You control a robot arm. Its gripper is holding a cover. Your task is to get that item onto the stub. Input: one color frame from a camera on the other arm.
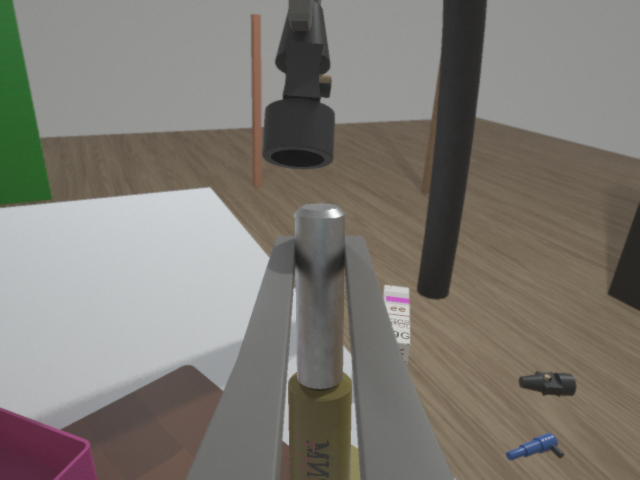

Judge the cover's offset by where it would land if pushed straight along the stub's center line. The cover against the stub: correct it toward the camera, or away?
toward the camera

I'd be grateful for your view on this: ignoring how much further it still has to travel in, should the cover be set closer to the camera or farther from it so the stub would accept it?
closer

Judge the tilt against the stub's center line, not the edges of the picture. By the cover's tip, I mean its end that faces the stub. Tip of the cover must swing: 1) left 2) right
2

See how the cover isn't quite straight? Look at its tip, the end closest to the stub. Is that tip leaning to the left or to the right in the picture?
Left

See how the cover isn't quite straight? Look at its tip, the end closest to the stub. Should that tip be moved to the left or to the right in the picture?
Right

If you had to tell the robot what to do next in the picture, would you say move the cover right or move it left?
I'd say move it right.

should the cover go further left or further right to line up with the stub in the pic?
further right

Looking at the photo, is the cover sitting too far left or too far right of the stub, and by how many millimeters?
Too far left, 6.8 mm

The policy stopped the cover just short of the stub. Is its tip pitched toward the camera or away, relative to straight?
Its tip is pitched toward the camera.
